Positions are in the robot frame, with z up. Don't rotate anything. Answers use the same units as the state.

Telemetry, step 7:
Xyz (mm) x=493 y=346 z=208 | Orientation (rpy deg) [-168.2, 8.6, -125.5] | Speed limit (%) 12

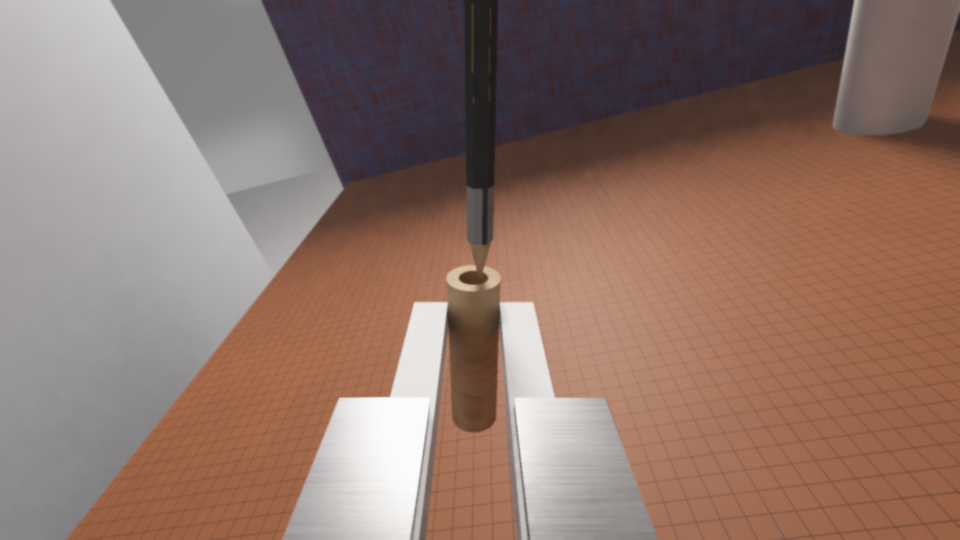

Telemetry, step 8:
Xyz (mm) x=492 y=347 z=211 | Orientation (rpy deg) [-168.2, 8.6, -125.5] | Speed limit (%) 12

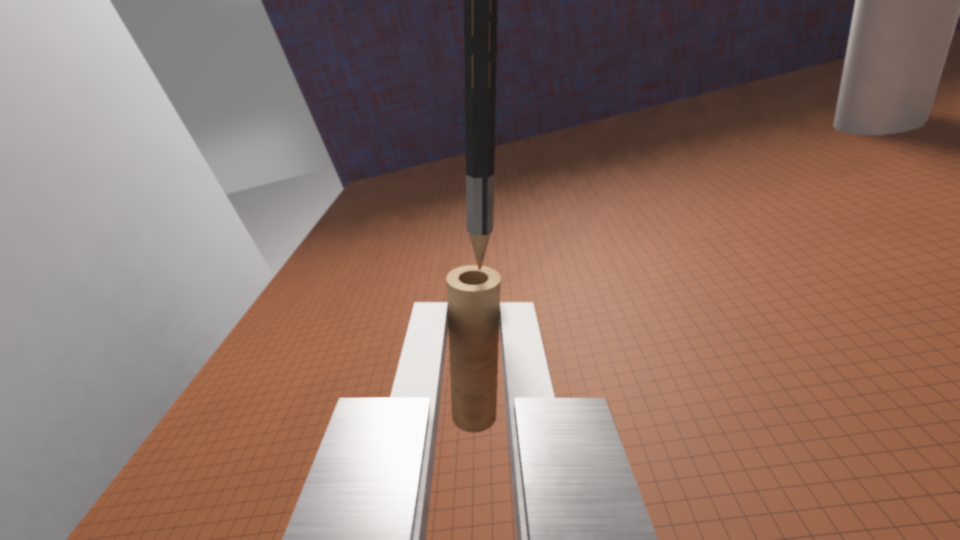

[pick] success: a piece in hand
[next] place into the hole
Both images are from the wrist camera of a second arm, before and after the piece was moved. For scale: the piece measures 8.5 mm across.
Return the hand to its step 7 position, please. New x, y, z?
x=493 y=346 z=208

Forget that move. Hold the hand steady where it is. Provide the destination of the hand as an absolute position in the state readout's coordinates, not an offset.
x=492 y=347 z=211
